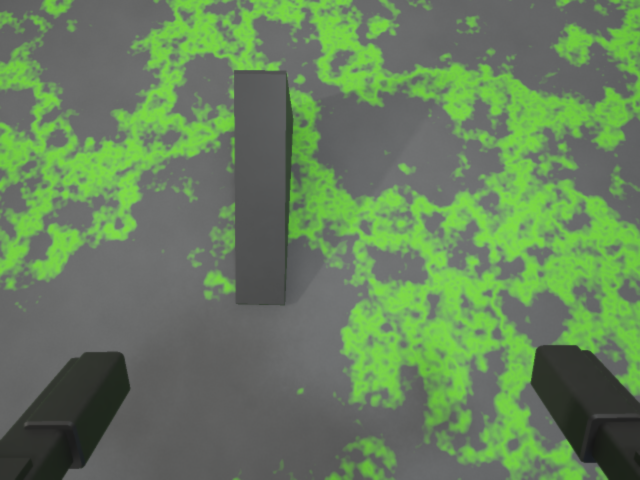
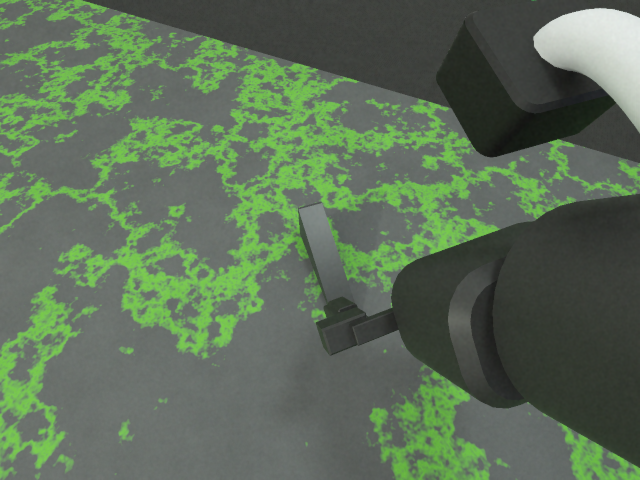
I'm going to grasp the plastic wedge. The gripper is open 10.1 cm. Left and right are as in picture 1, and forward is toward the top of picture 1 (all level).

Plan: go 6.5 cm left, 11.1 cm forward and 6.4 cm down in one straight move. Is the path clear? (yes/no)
yes
